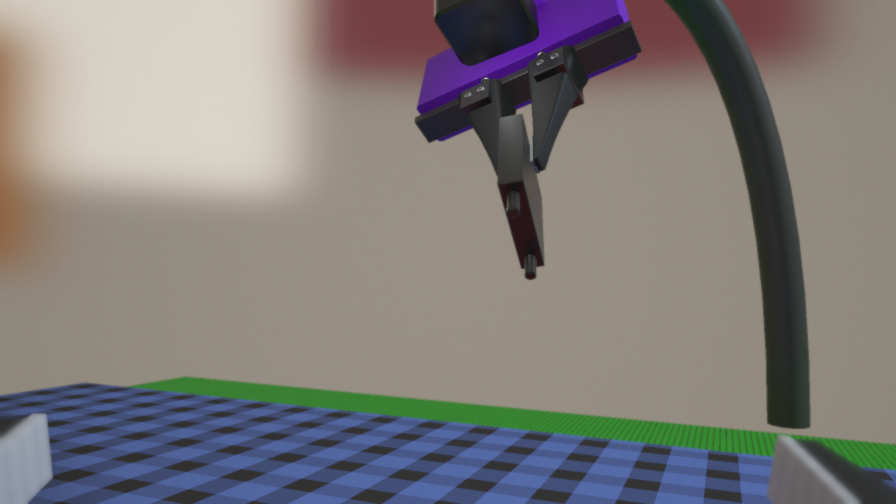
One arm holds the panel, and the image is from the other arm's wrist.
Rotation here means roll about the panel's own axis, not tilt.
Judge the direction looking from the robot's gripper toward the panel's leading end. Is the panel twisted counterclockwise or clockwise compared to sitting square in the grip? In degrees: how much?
counterclockwise, 14°
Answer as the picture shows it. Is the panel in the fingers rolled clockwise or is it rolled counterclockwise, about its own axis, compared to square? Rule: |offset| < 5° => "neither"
clockwise
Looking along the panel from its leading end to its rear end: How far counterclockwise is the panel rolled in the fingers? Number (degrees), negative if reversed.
-14
